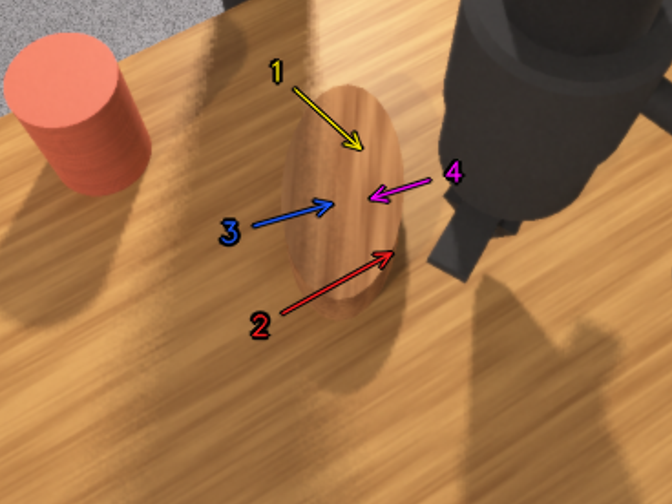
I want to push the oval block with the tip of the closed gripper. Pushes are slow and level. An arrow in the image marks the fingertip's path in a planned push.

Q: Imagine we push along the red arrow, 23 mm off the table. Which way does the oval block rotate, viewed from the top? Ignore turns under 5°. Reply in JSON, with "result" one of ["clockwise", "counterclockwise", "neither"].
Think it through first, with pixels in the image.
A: The push goes from (282, 313) to (390, 253).
In the image, it goes mostly right.
The center of mass is at (343, 199).
The push's line passes below the center of mass.
Pushing right, below the center of mass, turns it counterclockwise.
Answer: {"result": "counterclockwise"}
